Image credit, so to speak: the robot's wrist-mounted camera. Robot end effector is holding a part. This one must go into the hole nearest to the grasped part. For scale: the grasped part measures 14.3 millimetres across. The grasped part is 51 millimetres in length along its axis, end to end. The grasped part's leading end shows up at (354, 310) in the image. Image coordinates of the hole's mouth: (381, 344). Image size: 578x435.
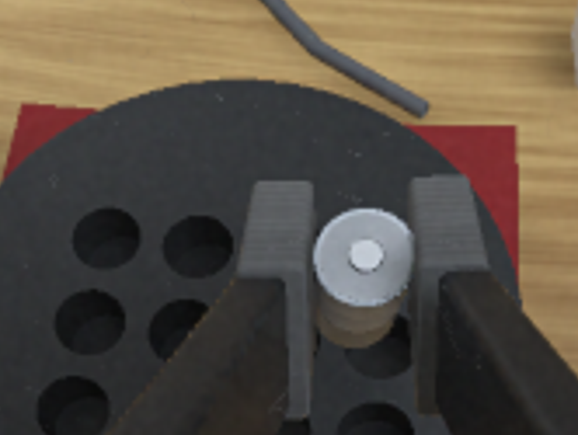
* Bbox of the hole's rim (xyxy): [343, 310, 419, 379]
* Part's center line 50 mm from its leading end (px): (365, 256)
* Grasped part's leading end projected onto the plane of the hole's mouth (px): (355, 348)
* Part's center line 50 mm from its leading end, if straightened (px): (351, 195)
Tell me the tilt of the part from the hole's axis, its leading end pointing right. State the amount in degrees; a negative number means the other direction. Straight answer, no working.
-2
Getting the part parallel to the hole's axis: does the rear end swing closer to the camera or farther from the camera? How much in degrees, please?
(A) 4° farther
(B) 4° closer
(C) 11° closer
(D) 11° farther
D
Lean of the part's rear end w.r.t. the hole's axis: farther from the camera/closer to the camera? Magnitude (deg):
Closer, 11°
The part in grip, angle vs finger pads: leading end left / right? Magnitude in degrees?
Left, 2°
